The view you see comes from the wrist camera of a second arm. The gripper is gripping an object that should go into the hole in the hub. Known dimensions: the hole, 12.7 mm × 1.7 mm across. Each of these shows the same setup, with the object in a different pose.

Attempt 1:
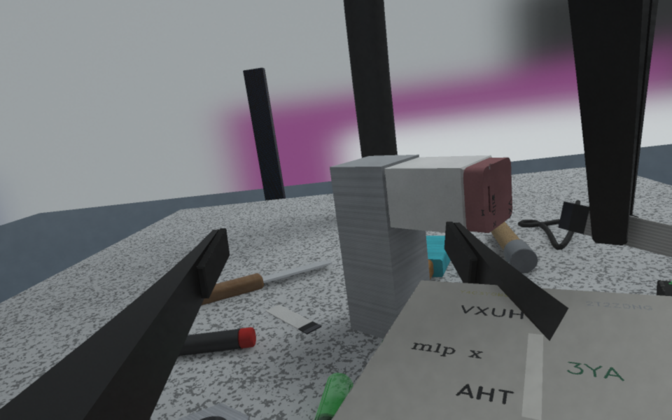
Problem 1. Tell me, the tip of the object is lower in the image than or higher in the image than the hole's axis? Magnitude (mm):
4.9 mm lower
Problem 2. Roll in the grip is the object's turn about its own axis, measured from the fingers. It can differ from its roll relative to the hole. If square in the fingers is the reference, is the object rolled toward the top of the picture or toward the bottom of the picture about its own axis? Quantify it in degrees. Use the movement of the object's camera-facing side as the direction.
0 deg
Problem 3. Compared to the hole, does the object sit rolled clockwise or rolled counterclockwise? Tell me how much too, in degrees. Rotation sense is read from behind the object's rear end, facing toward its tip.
0 deg
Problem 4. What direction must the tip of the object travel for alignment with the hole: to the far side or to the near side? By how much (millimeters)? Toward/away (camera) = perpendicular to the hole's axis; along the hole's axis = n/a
2.5 mm to the near side
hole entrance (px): (489, 199)

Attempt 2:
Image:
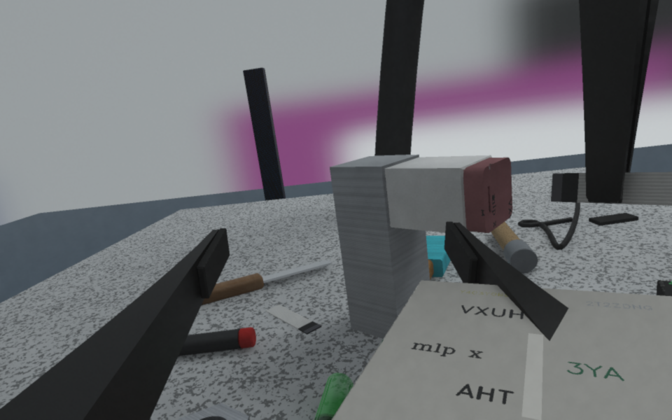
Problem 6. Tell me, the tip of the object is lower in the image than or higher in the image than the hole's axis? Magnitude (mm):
6.4 mm higher
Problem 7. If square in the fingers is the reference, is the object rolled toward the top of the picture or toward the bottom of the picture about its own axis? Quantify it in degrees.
0 deg
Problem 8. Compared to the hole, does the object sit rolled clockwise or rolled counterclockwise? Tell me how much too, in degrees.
17 deg clockwise
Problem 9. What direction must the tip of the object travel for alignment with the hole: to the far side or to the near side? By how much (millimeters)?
1.9 mm to the far side
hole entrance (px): (489, 199)
